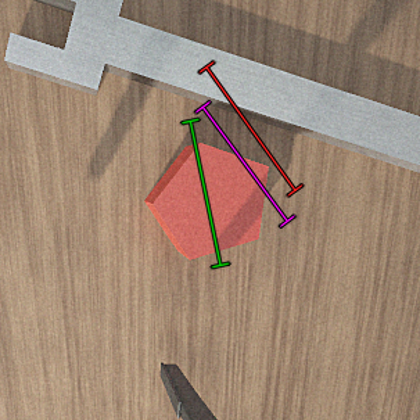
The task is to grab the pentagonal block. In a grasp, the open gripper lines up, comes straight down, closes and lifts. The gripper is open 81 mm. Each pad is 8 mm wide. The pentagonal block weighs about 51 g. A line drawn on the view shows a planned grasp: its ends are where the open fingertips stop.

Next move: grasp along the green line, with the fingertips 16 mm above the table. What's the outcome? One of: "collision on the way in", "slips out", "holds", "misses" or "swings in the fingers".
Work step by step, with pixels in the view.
Open fingertips: (190, 121) and (220, 265)
Way in: clear.
The fingers overlap it by 7 mm from their tips.
Width at the pads: 57 mm
Once gripped, the pads press on it head-on.
Weight: about 51 g
Center of mass: (205, 202), 2 mm horizontally from the middle of where it's gripped
The pads can hold that.
Answer: holds
